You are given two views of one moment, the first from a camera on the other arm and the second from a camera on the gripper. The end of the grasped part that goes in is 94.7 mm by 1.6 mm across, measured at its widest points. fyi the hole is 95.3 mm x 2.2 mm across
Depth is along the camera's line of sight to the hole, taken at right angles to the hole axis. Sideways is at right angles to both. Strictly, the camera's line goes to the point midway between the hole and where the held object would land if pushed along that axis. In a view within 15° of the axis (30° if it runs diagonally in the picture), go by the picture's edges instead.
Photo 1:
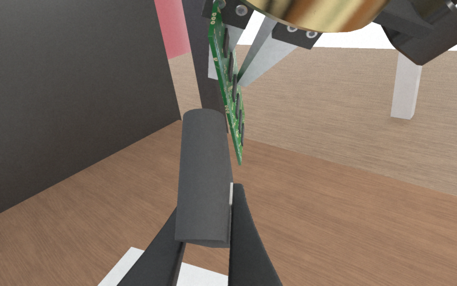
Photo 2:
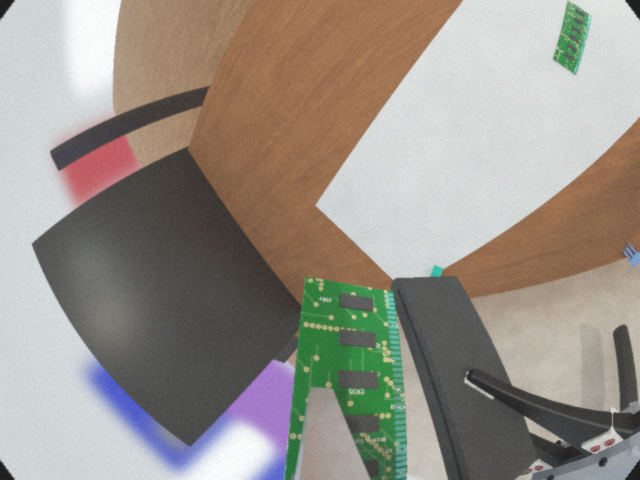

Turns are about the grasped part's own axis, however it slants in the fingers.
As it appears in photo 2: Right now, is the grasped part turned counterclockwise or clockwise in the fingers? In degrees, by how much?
clockwise, 26 degrees
